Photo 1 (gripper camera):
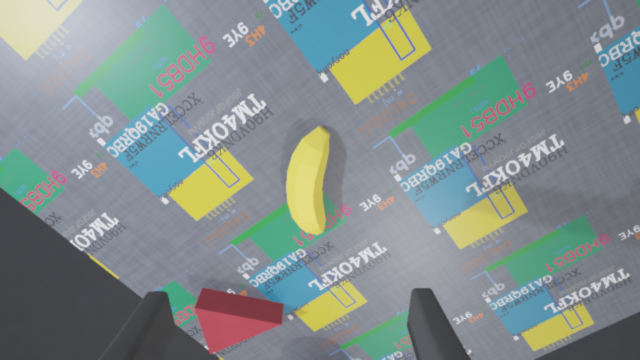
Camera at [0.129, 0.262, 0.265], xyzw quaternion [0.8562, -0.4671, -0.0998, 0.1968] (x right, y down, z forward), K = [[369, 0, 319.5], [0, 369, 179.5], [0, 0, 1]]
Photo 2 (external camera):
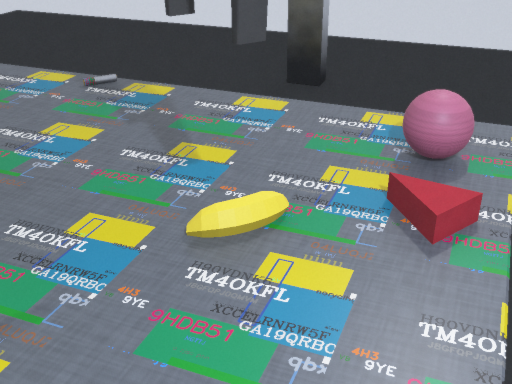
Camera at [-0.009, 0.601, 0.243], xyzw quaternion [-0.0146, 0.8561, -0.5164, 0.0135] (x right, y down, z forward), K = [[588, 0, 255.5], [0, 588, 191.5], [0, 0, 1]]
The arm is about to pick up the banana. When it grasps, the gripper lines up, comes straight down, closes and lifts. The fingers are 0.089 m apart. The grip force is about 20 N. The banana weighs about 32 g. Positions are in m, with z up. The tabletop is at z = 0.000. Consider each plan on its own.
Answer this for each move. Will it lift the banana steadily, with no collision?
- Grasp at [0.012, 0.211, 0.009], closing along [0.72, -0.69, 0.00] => Yes.
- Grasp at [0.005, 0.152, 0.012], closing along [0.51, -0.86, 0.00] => No.
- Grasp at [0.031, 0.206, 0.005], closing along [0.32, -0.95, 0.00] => Yes.
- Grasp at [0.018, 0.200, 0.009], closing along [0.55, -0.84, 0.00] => Yes.
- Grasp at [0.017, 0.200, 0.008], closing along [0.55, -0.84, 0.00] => Yes.
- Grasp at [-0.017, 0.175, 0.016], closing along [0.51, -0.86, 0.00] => No.
